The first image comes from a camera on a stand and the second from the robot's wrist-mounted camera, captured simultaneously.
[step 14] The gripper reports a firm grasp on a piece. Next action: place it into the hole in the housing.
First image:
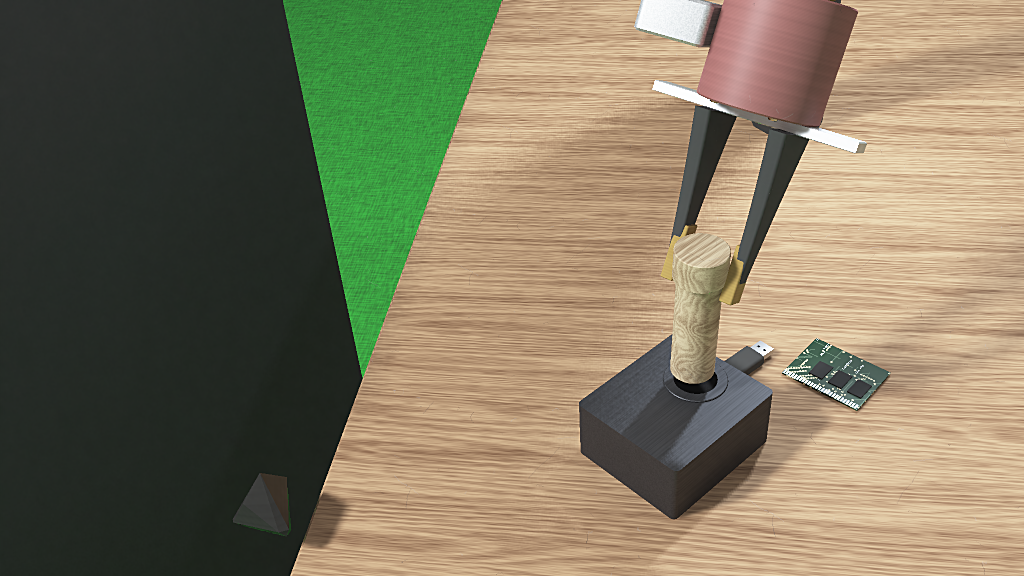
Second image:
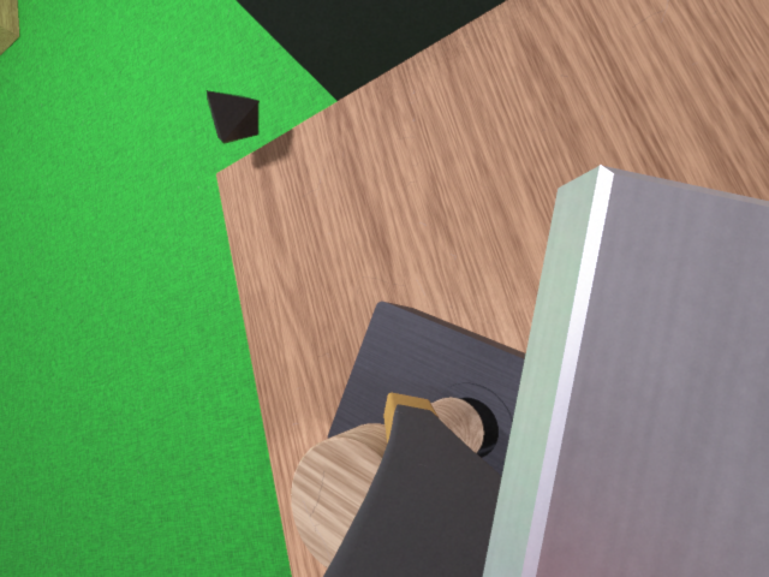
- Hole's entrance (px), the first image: (695, 378)
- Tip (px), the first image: (692, 368)
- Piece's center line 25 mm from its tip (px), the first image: (694, 337)
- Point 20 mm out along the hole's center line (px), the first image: (697, 354)
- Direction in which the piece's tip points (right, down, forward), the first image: [0.05, 0.77, 0.64]
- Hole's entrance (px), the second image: (468, 428)
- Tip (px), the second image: (452, 429)
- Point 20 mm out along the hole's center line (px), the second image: (456, 437)
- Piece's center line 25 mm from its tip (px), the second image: (433, 442)
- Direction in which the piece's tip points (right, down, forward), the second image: [0.43, 0.10, 0.90]
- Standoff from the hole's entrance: 12 mm
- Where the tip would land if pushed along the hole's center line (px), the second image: (459, 424)
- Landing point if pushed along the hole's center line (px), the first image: (691, 382)

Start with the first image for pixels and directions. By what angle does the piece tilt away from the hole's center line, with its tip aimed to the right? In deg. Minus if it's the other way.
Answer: -1

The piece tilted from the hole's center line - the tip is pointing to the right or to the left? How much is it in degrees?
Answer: Left, 1 degree

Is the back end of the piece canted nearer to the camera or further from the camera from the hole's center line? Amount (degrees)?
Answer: Nearer, 1 degree

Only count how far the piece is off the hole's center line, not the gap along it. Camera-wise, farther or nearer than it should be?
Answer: Nearer

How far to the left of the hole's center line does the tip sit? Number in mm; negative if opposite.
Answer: 2

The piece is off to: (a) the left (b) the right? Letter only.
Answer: a
